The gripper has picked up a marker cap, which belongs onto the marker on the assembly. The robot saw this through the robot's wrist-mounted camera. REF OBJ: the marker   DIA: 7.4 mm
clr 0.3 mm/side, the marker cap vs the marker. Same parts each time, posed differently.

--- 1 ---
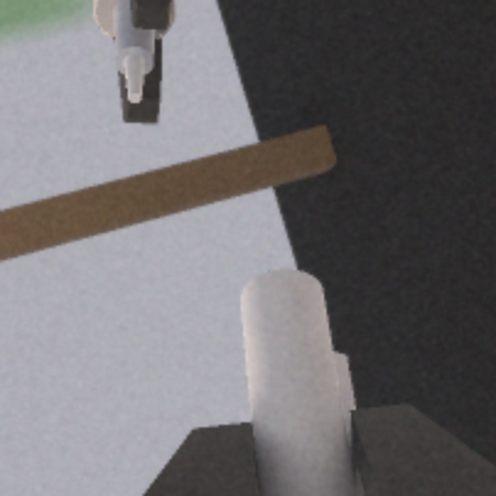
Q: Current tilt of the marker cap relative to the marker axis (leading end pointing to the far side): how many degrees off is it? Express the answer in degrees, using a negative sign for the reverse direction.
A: 0.0
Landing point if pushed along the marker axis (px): (252, 68)

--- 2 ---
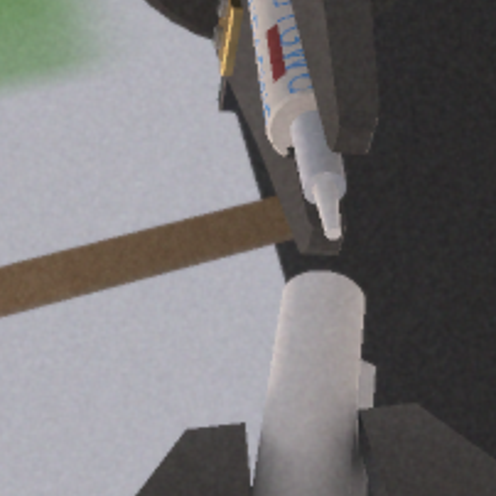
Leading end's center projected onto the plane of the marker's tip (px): (312, 233)

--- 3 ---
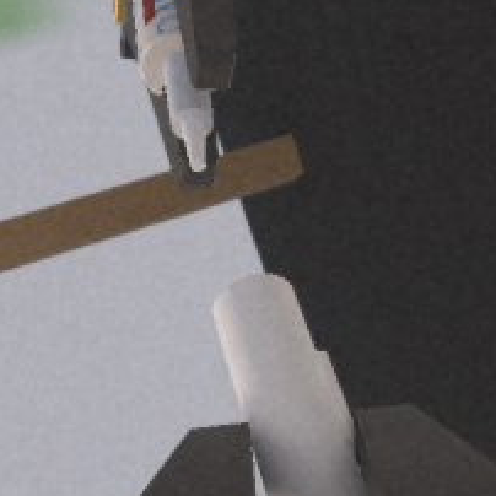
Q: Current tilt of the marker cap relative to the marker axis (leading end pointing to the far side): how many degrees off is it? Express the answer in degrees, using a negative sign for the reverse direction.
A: +0.5
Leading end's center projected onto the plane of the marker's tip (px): (229, 161)

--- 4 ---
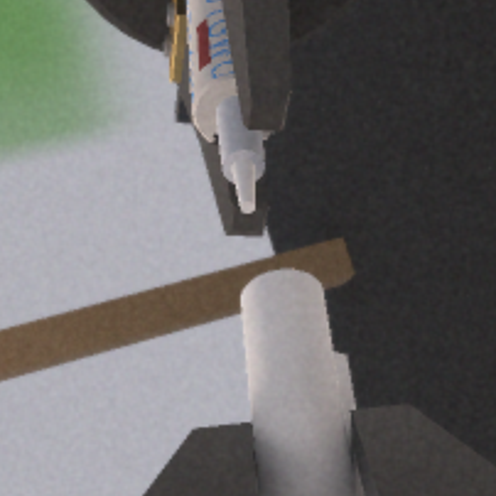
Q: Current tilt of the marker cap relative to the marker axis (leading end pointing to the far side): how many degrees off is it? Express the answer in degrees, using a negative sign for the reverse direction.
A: -6.1
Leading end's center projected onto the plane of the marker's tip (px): (269, 205)

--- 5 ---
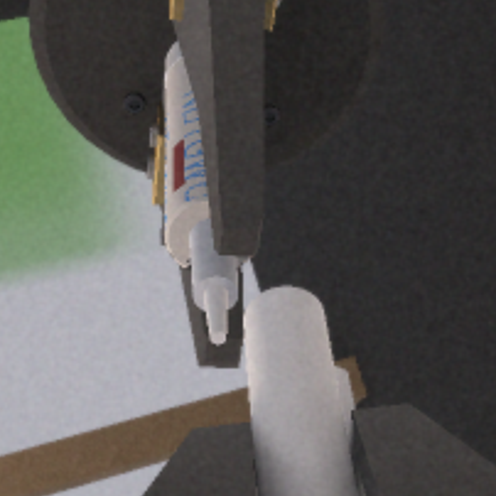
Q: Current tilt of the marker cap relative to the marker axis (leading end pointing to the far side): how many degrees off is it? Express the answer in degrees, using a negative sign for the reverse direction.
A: -0.1
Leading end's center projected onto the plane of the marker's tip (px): (283, 315)
